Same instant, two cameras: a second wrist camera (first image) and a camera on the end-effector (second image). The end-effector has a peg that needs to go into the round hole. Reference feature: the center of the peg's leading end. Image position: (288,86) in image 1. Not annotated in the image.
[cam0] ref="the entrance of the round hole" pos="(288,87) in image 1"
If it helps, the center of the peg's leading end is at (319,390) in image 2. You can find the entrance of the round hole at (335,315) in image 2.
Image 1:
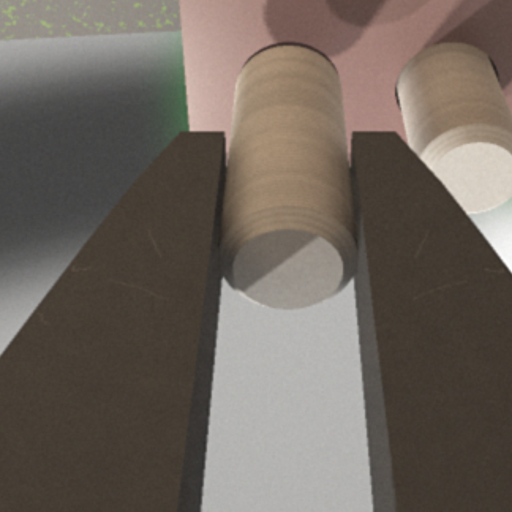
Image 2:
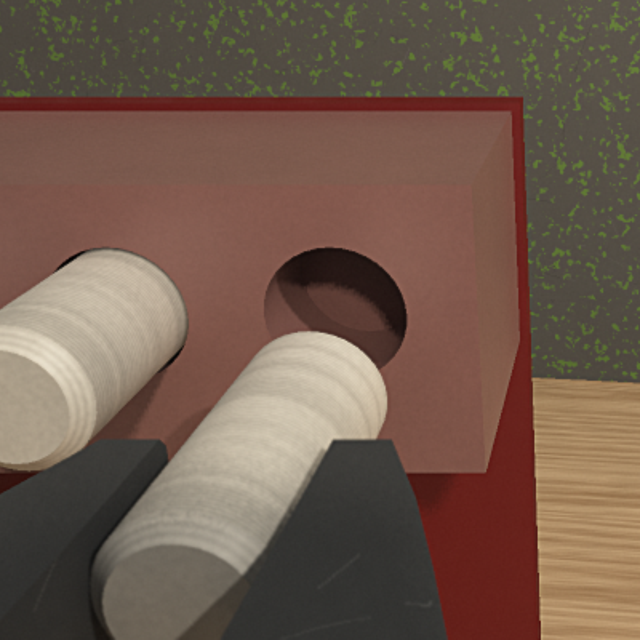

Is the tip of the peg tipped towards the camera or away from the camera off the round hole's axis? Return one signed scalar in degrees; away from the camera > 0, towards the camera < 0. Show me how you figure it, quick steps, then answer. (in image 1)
If it were straight, the peg would be seen about 31° from end-on
It's seen about 31° from end-on
Its tail end leans 31 - 31 = 0°
=> 0

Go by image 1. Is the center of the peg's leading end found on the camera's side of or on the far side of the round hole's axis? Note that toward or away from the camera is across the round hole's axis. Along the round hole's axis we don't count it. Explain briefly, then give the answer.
Image 1: tip at (288,86), round hole at (288,87)
Image 2: tip at (319,390), round hole at (335,315)
Let g be the gap along the axis, d the offset away from image 1's camera, and s the offset to the right in image 1
s ≈ -0.1 mm
In image 1 it looks -0.2 mm out along the axis: 0.52 g + 0.86 d = -0.2
In image 2 it looks 8.9 mm out along the axis: 0.45 g - 0.72 d + 0.53 s = 8.9
Solving: g = 9.9 mm, d = -6.2 mm
=> camera's side

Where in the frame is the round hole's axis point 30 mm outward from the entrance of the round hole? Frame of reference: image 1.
(288,189)

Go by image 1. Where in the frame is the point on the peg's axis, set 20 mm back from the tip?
(288,156)

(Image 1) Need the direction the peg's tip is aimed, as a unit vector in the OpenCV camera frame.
[0.00, -0.57, 0.82]

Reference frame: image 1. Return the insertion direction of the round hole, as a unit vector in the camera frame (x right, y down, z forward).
[0.00, -0.57, 0.82]

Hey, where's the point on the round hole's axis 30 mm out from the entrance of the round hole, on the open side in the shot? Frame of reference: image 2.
(262,420)

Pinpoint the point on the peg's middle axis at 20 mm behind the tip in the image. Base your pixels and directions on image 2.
(269,471)

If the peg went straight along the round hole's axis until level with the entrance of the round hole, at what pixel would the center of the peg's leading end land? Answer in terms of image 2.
(340,358)

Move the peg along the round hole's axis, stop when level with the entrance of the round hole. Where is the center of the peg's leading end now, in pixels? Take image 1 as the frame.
(288,57)
